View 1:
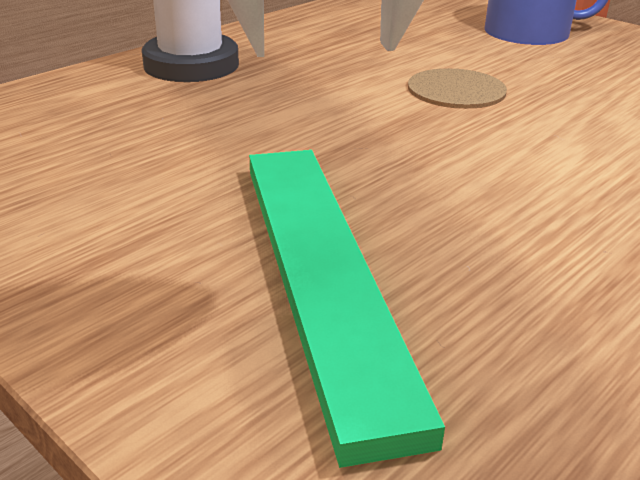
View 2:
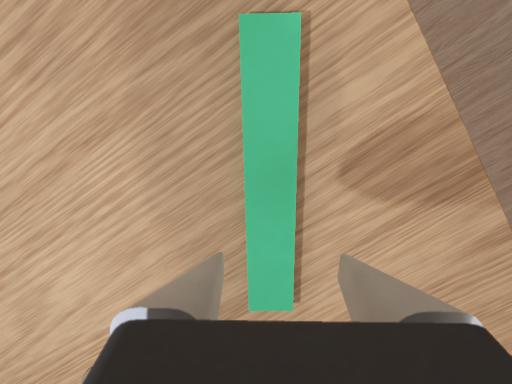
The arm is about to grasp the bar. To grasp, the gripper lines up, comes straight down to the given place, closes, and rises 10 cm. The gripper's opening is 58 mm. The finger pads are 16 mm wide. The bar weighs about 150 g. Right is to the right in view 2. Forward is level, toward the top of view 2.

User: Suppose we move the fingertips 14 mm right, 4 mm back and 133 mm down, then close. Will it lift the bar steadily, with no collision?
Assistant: No
